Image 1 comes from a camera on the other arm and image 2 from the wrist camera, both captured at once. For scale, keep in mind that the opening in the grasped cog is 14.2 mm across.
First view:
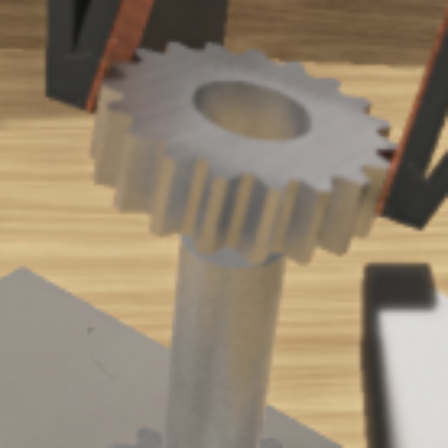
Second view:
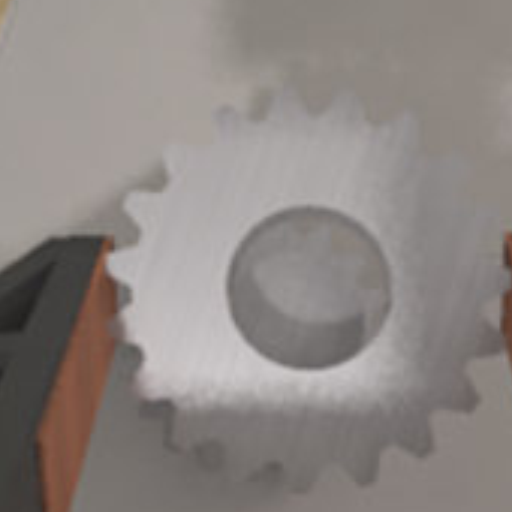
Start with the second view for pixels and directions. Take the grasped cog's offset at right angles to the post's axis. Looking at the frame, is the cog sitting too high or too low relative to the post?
Too high

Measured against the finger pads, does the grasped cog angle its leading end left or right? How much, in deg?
0°

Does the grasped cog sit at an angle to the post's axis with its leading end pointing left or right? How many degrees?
right, 7°

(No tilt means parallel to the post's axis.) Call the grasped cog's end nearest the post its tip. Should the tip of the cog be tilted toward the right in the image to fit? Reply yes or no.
no
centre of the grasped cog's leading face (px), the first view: (235, 178)
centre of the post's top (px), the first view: (235, 237)
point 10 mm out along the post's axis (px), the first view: (243, 167)
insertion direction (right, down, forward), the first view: [-0.13, 0.86, 0.49]
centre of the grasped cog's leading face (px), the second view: (309, 295)
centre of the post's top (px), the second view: (295, 321)
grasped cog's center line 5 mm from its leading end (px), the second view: (309, 291)
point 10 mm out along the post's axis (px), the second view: (306, 314)
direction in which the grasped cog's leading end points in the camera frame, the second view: [-0.01, 0.10, 0.99]
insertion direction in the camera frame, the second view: [-0.13, 0.11, 0.98]
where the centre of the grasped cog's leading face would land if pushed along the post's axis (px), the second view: (298, 302)
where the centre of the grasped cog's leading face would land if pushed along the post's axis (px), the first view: (228, 244)
